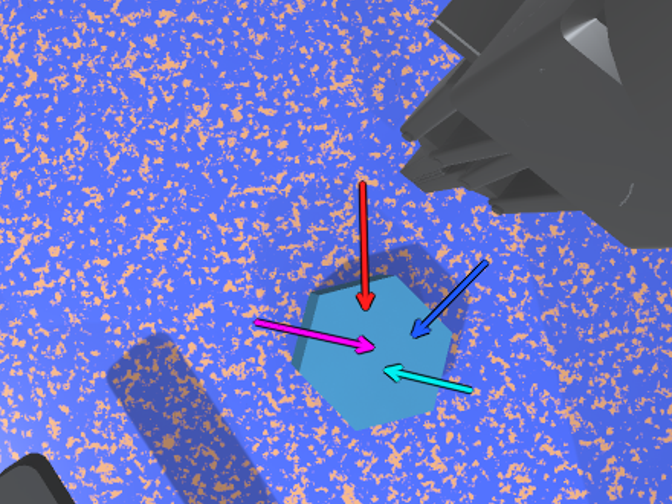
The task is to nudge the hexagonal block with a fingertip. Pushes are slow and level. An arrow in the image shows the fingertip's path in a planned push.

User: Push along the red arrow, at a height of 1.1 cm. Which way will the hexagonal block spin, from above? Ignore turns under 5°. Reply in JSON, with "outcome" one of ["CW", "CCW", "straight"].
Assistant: {"outcome": "straight"}
